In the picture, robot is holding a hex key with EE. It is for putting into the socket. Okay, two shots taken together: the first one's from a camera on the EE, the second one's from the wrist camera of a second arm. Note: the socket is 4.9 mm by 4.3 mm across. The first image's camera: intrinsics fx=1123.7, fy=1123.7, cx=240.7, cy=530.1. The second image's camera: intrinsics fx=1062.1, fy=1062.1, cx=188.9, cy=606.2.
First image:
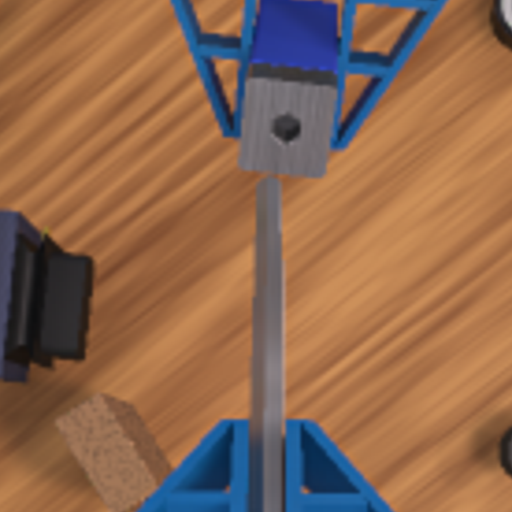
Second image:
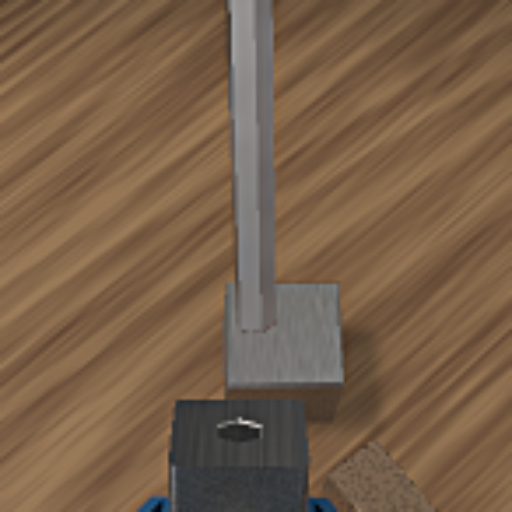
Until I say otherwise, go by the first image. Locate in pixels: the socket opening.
x=286, y=129
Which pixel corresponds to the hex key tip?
x=269, y=187
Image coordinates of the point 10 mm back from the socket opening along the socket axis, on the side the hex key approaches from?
x=284, y=157
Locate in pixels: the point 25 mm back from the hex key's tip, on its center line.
x=268, y=270
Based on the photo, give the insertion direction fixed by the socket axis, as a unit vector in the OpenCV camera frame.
[0.07, -0.68, 0.73]
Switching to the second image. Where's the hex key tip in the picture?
x=256, y=326
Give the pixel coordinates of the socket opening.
x=239, y=431
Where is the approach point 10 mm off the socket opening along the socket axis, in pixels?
x=240, y=340
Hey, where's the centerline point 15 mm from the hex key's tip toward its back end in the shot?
x=252, y=175
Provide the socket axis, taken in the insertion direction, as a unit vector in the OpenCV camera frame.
[0.02, 0.80, 0.60]
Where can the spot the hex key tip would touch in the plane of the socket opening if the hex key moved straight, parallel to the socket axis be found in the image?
x=254, y=407
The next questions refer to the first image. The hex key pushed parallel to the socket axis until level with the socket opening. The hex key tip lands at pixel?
x=272, y=160
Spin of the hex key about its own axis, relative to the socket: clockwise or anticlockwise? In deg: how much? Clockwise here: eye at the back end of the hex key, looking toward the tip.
Hard to tell from this view: probably between 1° clockwise and 32° anticlockwise. I'd look again from closer, or from another side.
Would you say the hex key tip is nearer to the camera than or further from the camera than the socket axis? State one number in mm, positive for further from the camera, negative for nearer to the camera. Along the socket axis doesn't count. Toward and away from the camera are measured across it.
5.4
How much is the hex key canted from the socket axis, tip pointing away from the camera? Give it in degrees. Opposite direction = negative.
0
